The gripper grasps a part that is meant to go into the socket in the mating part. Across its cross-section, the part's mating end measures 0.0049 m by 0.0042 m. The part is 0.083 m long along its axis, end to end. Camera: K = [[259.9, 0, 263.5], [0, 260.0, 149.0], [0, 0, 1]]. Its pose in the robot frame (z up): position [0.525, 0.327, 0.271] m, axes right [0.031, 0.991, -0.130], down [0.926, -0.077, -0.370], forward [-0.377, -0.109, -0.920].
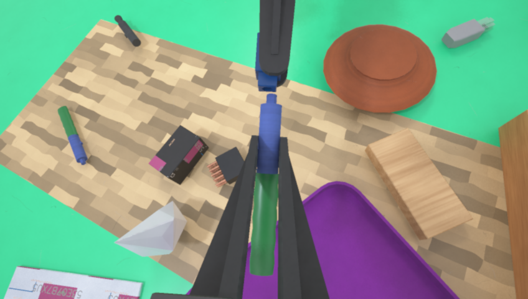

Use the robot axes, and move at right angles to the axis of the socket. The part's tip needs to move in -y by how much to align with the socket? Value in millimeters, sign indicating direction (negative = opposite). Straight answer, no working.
2
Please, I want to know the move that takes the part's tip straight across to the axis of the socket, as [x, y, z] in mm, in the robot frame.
[1.4, -1.5, 6.3]
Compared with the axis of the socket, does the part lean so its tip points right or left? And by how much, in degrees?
0°
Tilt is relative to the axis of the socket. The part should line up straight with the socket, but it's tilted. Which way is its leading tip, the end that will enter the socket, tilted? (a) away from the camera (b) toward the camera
b
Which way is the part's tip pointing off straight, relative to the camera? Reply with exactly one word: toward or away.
toward
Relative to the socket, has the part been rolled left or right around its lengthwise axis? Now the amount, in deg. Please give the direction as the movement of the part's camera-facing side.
Hard to tell from this view: probably between 14° left and 31° right. I'd look again from closer, or from another side.
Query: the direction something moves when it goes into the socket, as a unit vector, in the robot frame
[-0.96, 0.12, 0.25]
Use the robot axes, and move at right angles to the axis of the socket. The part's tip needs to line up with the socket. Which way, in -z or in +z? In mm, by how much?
6 mm +z
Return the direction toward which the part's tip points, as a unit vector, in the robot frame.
[-0.94, 0.13, 0.32]
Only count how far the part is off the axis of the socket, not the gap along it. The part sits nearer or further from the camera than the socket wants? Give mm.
Further, 6 mm.
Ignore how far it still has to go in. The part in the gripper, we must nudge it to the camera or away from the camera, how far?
To the camera, 6 mm.
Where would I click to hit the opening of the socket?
(267, 89)
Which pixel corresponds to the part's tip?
(271, 94)
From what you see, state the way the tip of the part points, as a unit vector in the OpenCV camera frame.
[0.06, -1.00, 0.04]
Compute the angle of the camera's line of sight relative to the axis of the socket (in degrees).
70
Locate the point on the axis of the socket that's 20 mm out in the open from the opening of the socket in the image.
(264, 132)
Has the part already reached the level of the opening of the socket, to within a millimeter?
Yes
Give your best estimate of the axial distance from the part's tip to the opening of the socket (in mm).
0
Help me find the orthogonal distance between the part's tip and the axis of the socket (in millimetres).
7
